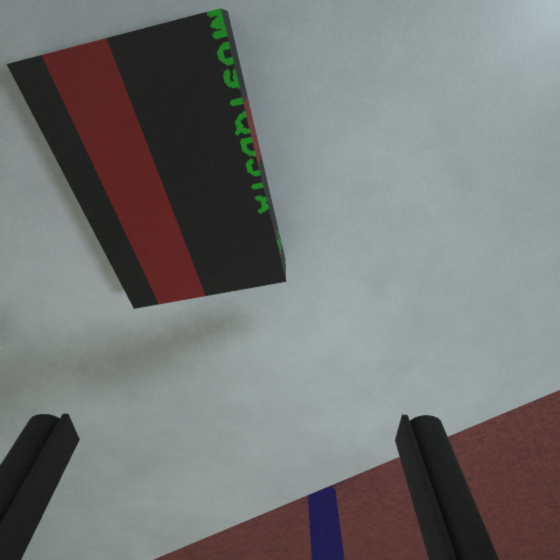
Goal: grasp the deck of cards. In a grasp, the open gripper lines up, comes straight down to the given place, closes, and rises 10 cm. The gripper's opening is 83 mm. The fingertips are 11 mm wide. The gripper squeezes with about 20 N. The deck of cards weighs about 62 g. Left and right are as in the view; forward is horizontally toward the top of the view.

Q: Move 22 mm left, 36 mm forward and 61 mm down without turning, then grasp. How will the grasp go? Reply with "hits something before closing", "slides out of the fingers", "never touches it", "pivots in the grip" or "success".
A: success

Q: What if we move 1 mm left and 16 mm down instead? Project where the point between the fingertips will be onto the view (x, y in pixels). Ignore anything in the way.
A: (240, 378)

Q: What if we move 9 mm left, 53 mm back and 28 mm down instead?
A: (228, 451)
